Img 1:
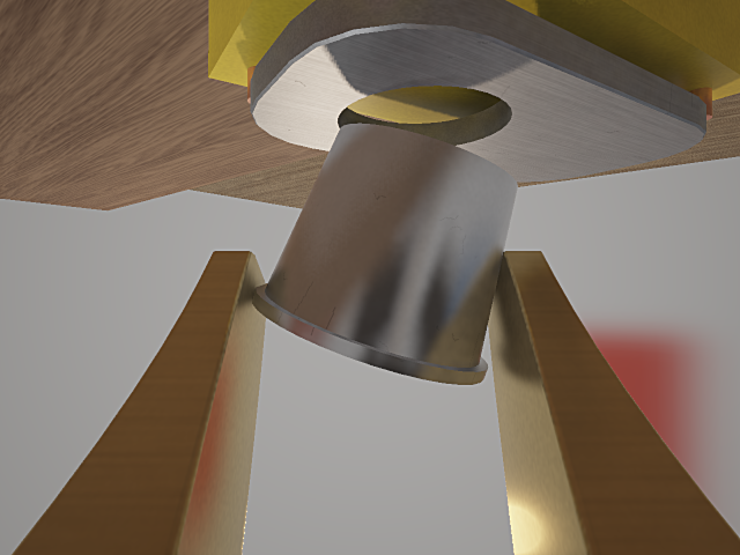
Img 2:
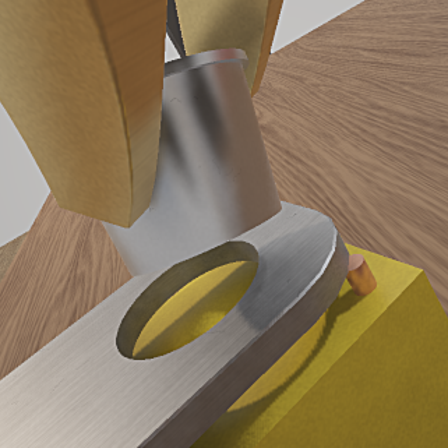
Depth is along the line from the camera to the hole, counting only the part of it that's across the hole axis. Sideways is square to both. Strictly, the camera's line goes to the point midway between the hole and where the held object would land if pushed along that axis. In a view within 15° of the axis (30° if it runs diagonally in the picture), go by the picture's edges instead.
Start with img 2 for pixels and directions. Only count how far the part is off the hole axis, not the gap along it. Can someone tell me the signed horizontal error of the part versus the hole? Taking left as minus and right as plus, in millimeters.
+9 mm
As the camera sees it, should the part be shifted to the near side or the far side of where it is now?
the far side
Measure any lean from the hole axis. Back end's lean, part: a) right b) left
a
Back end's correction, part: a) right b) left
b
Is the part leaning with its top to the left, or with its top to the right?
Top to the right
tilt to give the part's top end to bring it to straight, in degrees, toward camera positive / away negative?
+16°
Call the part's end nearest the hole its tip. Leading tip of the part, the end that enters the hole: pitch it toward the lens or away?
Away
